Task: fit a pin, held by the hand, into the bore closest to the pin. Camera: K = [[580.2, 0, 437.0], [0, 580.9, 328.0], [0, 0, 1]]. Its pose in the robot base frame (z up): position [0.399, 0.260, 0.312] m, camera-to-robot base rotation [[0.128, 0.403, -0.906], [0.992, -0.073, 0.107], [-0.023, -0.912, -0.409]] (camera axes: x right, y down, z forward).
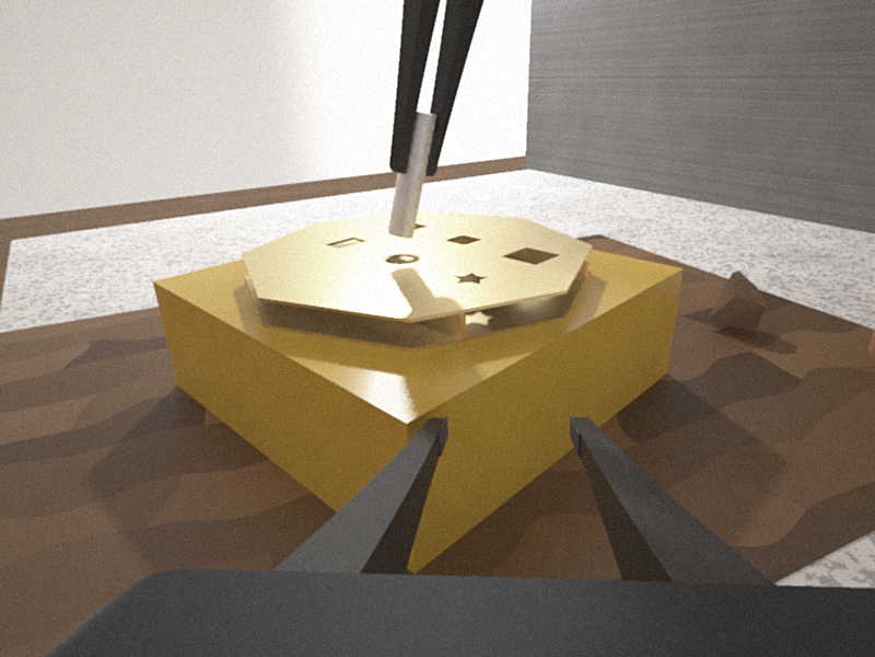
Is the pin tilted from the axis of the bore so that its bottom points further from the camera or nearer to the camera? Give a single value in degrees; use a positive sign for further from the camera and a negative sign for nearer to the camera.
-2

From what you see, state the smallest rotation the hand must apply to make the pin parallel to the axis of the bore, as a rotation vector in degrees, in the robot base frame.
[13, 1, 0]

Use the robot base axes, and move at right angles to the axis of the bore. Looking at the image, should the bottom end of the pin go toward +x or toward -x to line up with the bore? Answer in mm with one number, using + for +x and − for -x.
-2

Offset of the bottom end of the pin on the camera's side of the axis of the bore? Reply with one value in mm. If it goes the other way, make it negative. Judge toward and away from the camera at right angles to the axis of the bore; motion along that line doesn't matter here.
2

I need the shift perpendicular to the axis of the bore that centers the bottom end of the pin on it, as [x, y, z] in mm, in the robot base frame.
[-2.0, 0.3, 0.0]

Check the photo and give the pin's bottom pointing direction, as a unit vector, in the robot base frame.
[0.02, -0.23, -0.97]
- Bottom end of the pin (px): [400, 234]
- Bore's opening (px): [402, 258]
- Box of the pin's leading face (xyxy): [387, 231, 413, 238]
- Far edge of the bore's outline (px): [401, 254]
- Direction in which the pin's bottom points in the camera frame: [-0.20, 0.91, 0.35]
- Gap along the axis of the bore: 13 mm
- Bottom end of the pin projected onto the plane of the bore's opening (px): [401, 260]
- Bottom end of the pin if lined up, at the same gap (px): [400, 233]
